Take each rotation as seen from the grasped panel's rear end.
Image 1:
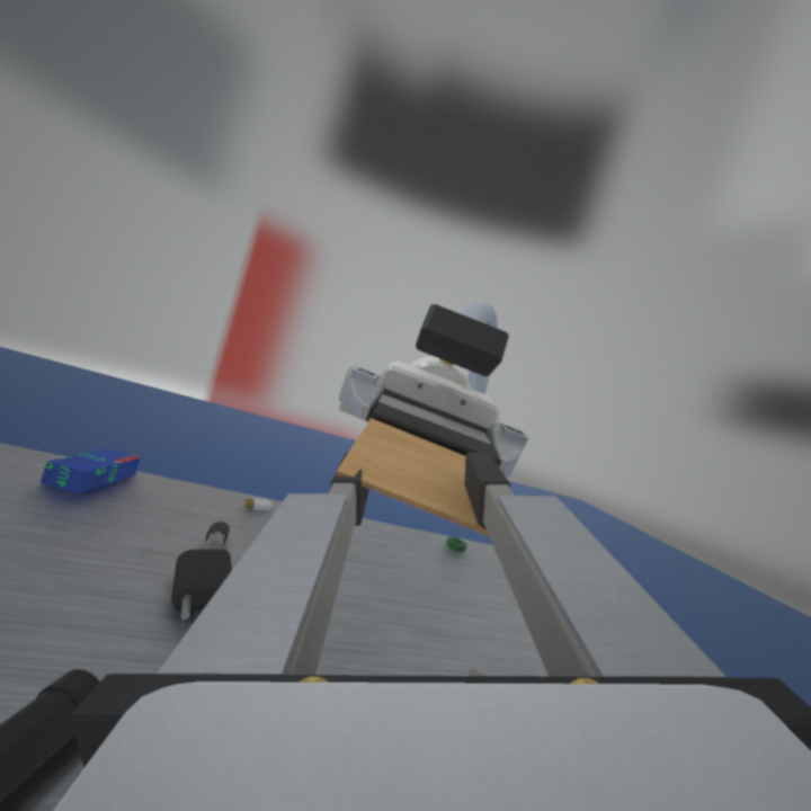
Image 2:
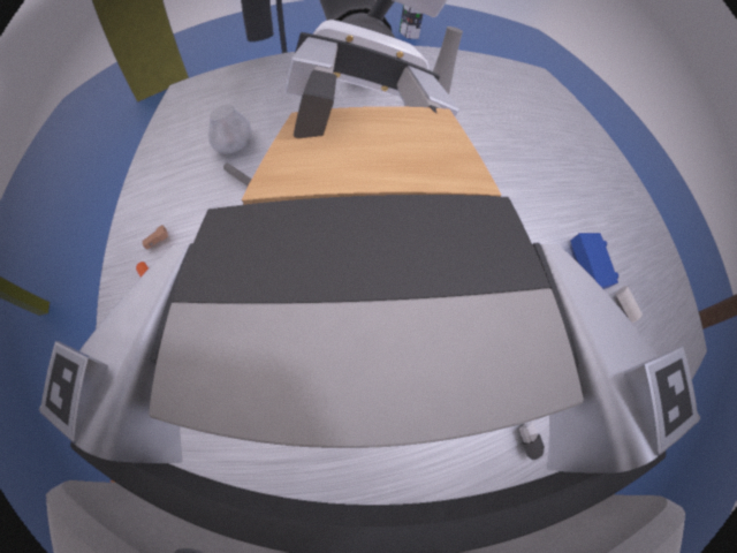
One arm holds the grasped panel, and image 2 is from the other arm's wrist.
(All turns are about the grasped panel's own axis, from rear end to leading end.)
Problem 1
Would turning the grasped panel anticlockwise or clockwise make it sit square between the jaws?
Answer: Anticlockwise
